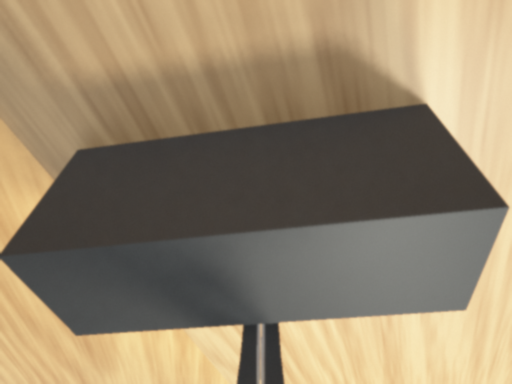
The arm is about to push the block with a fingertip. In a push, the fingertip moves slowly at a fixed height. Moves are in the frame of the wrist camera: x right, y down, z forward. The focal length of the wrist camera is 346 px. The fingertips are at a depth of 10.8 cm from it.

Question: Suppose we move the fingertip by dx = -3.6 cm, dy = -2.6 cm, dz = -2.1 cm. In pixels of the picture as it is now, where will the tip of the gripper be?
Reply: [120, 253]

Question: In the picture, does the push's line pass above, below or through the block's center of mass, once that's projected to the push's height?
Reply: Below it

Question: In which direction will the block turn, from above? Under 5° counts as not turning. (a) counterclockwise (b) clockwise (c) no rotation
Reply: b
